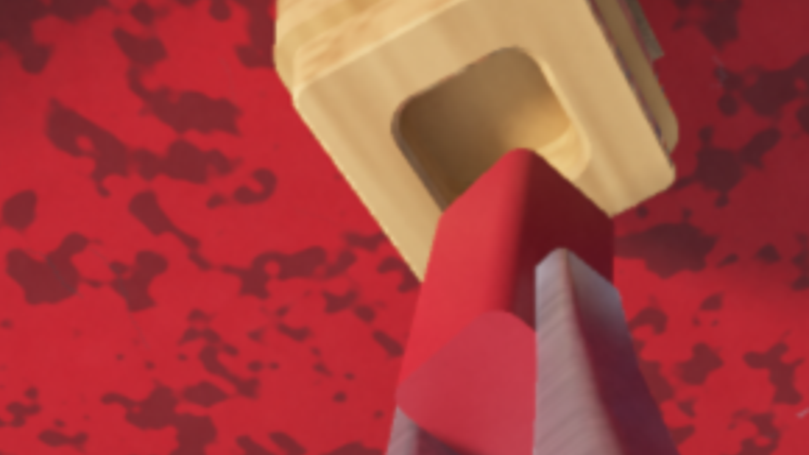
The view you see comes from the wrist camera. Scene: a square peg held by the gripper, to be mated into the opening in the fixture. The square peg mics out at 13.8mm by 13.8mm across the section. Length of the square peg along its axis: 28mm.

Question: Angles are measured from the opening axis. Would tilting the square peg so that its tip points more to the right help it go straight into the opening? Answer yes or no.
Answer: no
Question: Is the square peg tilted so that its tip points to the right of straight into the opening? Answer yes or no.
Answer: yes
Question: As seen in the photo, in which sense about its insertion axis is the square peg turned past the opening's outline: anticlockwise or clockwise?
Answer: anticlockwise
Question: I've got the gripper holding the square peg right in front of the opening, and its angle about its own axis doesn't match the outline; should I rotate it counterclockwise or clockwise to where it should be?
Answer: Rotate it 20° clockwise.
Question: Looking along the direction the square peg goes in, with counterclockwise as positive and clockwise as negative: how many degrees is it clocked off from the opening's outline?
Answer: 20°
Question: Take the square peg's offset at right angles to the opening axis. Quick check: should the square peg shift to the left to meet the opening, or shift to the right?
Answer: It should shift to the left.
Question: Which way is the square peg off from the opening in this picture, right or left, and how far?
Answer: Right, 2 mm
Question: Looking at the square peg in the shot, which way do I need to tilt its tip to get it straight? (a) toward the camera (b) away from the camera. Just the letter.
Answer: a
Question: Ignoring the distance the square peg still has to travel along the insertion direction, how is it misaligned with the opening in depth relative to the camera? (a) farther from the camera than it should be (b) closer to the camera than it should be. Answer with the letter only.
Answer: a
